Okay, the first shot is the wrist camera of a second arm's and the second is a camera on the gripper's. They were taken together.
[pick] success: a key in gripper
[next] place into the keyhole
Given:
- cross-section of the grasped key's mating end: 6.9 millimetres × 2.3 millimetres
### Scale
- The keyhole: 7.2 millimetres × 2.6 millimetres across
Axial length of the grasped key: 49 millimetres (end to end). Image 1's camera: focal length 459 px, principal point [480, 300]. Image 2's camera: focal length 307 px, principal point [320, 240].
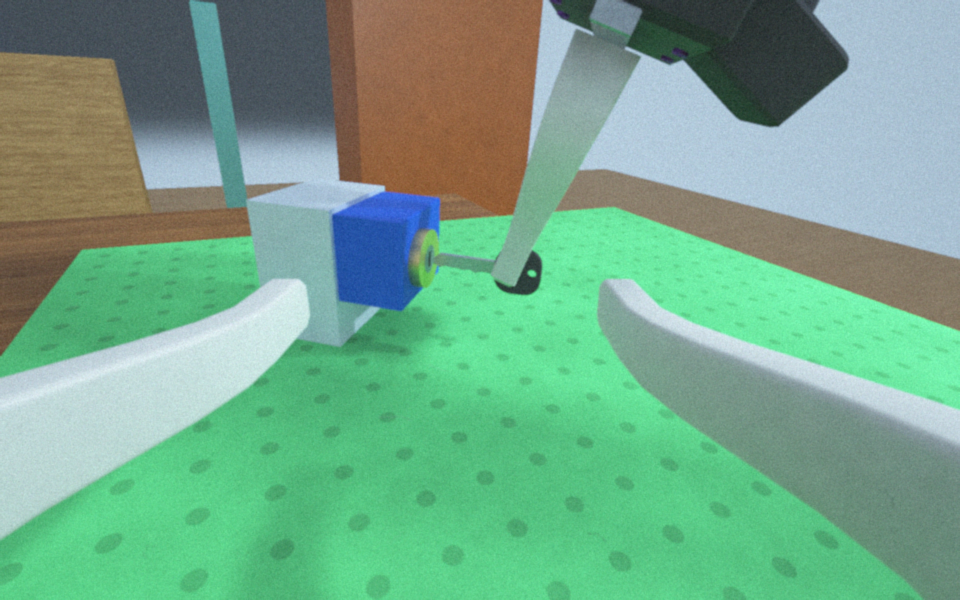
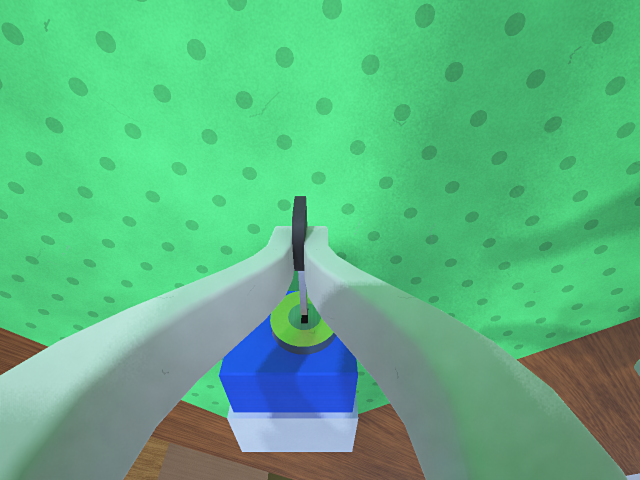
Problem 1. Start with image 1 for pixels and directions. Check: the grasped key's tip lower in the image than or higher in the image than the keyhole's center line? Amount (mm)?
0.0 mm
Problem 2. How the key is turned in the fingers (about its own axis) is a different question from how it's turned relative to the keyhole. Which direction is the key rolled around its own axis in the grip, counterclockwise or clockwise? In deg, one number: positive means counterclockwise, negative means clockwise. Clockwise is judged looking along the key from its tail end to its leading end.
0
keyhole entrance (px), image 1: [429, 258]
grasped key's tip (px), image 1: [434, 259]
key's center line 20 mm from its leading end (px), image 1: [476, 265]
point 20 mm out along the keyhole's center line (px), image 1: [472, 264]
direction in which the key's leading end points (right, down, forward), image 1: [-0.97, -0.15, 0.20]
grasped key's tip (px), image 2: [304, 312]
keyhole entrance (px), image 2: [304, 316]
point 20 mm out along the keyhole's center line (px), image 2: [302, 280]
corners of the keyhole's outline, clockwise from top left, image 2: [301, 308], [308, 308], [307, 323], [300, 323]
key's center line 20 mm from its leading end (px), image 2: [302, 275]
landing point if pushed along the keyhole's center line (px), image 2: [304, 316]
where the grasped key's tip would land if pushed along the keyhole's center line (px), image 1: [429, 258]
